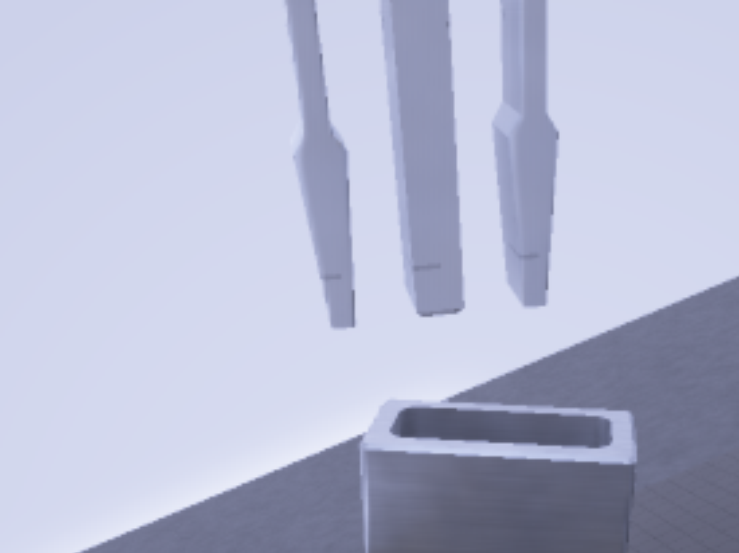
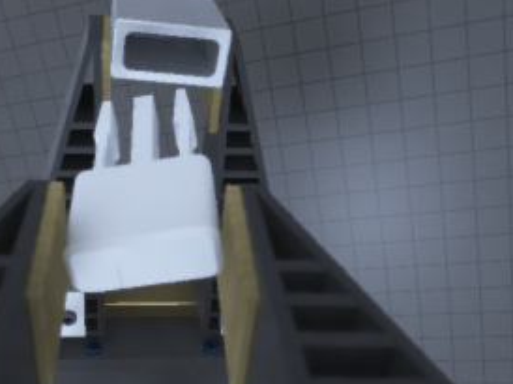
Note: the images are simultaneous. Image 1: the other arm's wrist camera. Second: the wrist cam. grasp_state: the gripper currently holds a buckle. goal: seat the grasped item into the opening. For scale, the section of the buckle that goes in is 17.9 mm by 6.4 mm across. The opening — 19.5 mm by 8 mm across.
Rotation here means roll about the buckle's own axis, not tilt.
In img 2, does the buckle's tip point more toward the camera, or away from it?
away
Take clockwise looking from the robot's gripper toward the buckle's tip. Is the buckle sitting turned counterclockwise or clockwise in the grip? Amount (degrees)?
counterclockwise, 11.4 deg
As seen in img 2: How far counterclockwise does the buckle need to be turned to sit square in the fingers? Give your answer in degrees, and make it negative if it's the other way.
-11.4
